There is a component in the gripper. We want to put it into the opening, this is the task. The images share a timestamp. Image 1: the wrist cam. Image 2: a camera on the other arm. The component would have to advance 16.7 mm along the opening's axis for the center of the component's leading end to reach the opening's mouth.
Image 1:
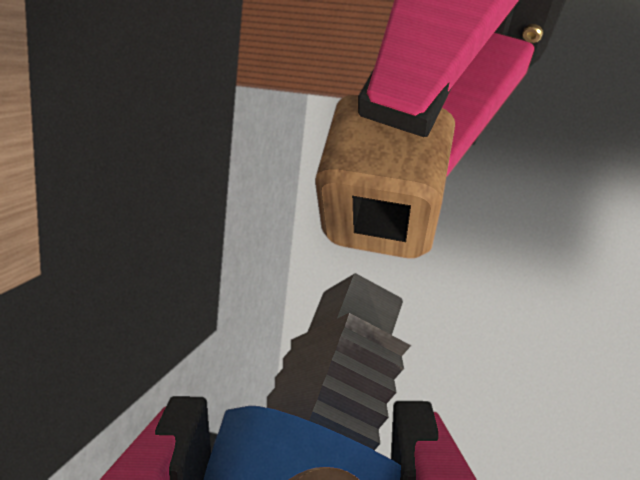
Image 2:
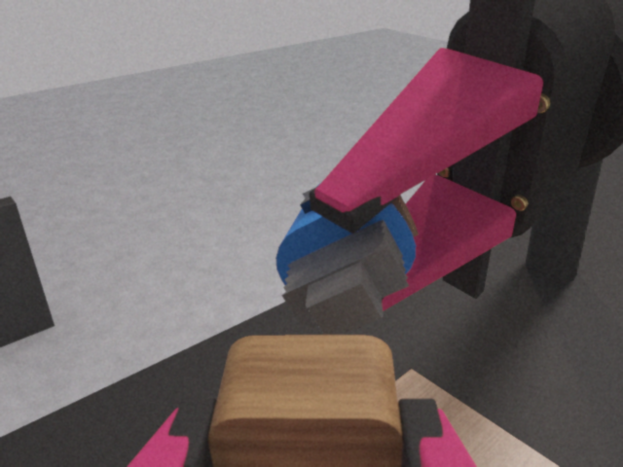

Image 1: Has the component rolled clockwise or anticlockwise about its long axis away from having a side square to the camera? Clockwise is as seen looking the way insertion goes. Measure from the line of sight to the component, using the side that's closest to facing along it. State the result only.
clockwise
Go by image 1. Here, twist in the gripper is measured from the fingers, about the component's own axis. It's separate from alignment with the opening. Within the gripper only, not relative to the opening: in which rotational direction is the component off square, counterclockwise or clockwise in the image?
Clockwise
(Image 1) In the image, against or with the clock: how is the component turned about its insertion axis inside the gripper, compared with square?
with the clock
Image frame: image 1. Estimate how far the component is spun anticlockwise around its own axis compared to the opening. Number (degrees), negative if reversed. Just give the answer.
-27
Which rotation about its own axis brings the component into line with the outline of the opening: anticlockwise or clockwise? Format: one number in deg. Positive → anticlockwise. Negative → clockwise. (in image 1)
27
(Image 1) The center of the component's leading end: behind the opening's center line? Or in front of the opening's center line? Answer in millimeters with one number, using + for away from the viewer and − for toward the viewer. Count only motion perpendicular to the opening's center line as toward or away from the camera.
-4
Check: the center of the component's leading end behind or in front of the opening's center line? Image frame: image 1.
in front
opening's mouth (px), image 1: (380, 220)
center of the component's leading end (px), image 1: (362, 293)
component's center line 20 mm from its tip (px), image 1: (319, 409)
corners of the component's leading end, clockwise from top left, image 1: (326, 290), (355, 272), (402, 298), (368, 312)
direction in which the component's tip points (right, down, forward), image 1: [0.35, -0.83, 0.43]
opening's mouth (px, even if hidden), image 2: (321, 374)
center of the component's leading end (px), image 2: (344, 312)
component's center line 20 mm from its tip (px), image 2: (344, 266)
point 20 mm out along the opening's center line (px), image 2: (324, 302)
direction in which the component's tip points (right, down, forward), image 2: [-0.06, 0.40, -0.91]
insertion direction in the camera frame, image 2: [-0.04, 0.51, -0.86]
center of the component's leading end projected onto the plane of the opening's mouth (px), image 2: (345, 374)
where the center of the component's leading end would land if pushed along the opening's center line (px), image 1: (381, 208)
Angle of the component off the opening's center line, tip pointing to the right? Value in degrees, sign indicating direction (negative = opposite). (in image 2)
-1
